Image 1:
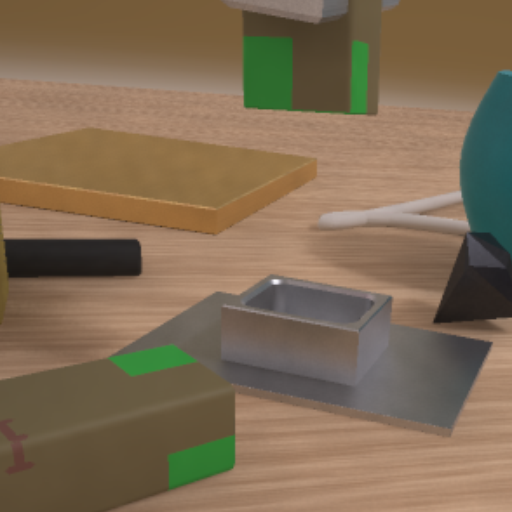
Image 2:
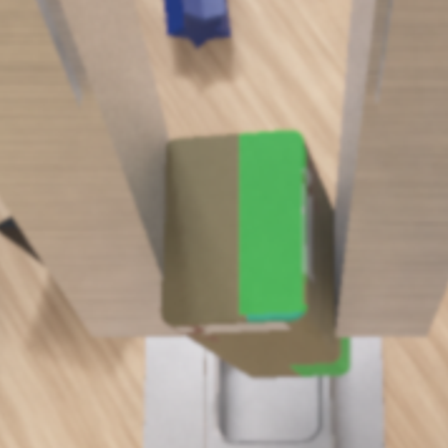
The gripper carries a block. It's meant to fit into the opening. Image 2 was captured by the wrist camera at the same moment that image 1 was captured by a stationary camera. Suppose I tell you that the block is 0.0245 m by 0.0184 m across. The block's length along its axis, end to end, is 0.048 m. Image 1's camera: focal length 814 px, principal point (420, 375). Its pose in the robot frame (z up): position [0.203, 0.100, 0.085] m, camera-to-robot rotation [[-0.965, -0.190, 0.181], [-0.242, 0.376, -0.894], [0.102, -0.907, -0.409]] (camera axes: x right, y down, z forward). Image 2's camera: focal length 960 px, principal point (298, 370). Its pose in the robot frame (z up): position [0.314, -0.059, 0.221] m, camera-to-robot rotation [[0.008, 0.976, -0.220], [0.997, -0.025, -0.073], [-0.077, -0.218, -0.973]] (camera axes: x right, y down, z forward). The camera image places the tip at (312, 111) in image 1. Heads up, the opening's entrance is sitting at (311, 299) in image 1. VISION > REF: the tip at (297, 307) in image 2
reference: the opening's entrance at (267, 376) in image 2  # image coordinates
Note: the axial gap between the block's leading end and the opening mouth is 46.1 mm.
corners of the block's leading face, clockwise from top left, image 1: (240, 107), (276, 109), (380, 115), (353, 114)
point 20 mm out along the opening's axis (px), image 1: (315, 220)
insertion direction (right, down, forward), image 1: [-0.10, 0.91, 0.41]
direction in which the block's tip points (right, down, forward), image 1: [-0.06, 0.95, 0.31]
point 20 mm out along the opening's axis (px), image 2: (256, 355)
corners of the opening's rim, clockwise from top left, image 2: (218, 316), (316, 313), (318, 438), (217, 440)
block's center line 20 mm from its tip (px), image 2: (274, 279)
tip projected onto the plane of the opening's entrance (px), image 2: (313, 366)
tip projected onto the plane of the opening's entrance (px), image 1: (303, 313)
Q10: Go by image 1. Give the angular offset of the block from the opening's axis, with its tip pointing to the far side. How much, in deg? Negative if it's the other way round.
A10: -6
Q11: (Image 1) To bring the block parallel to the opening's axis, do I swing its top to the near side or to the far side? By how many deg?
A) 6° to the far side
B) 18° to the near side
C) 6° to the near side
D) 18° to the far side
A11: C
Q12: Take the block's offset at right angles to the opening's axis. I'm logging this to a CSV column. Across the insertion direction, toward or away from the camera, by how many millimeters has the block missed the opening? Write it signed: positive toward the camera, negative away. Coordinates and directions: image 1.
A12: 10.2
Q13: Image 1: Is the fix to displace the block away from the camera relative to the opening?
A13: Yes
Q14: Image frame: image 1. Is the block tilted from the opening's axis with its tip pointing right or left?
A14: right
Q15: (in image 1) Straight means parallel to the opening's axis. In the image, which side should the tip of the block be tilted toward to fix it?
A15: Left
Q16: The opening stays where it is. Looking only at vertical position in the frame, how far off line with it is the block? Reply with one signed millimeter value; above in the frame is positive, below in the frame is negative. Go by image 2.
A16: +2.0 mm
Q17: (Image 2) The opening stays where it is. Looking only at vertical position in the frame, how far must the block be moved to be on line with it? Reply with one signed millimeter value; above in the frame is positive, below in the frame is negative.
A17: -2.0 mm
